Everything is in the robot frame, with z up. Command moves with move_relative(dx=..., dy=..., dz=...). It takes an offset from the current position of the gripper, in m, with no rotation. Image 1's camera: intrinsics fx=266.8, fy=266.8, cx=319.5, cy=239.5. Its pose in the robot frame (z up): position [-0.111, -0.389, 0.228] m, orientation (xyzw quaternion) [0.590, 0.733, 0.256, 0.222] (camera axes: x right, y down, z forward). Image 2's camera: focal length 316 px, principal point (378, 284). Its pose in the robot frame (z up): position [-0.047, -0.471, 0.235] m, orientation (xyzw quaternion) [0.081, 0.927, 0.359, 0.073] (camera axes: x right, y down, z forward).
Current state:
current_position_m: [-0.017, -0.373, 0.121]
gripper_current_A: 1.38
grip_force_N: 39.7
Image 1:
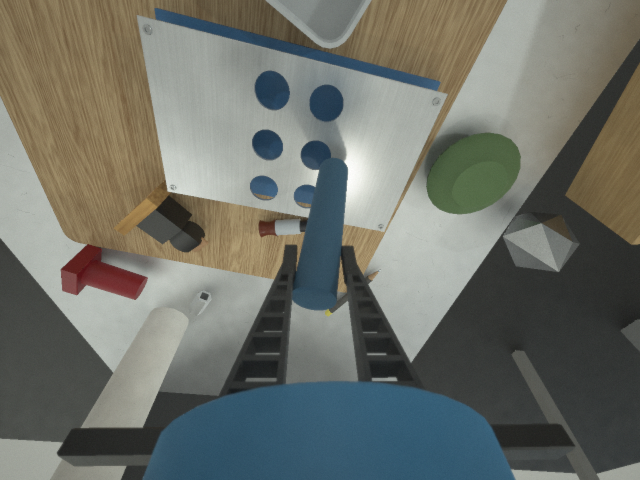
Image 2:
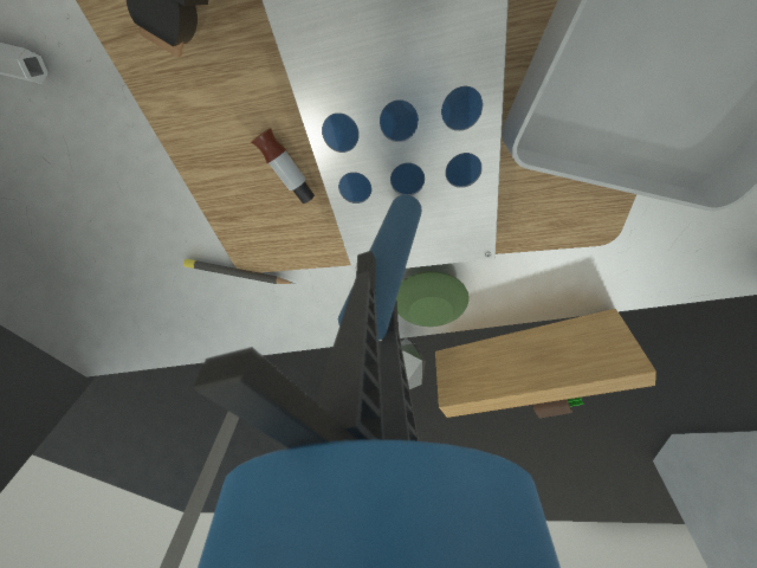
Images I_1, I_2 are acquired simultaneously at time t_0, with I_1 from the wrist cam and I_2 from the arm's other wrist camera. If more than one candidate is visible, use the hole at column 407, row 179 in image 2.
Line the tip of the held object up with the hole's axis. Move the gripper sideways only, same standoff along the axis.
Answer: move_relative(dx=-0.003, dy=-0.014, dz=0.000)
